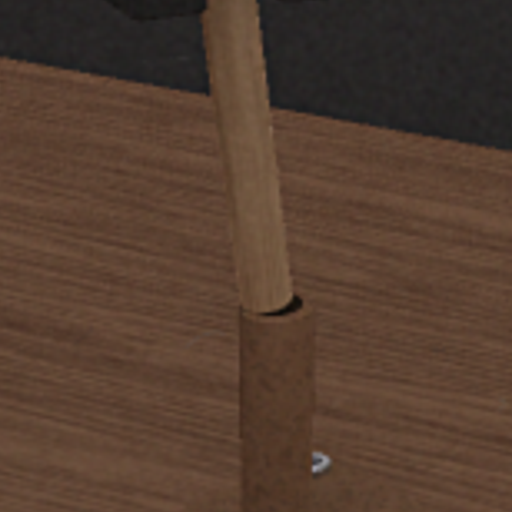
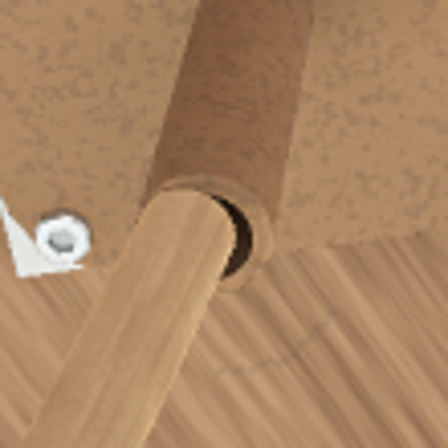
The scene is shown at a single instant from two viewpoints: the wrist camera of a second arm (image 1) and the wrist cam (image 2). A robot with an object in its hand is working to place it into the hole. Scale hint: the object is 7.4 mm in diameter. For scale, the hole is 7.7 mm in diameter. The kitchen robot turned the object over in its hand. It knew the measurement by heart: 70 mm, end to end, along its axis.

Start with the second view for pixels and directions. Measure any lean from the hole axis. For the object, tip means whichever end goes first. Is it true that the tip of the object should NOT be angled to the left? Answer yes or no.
no
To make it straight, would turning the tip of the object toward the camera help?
No
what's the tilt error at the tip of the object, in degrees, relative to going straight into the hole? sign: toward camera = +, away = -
+6°
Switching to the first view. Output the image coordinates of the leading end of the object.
(266, 297)
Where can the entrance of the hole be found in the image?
(276, 303)
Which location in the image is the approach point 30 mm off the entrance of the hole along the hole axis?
(274, 109)
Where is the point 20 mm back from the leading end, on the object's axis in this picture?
(250, 179)
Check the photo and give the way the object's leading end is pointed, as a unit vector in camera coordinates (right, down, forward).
[0.00, 0.87, 0.50]
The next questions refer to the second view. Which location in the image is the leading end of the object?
(188, 230)
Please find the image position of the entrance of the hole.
(202, 238)
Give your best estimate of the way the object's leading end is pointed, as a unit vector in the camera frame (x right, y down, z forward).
[0.16, -0.41, 0.90]
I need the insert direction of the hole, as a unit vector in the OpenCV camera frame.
[0.01, -0.35, 0.94]
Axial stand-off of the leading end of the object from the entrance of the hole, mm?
0.7 mm
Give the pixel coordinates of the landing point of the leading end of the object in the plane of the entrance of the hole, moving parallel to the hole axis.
(189, 225)
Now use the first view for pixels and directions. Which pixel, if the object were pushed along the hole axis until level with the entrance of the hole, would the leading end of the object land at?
(266, 302)
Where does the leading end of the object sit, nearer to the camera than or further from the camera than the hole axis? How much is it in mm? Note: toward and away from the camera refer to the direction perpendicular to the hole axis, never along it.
0.5 mm further
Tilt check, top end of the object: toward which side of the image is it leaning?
Left
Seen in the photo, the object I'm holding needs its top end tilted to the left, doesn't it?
No
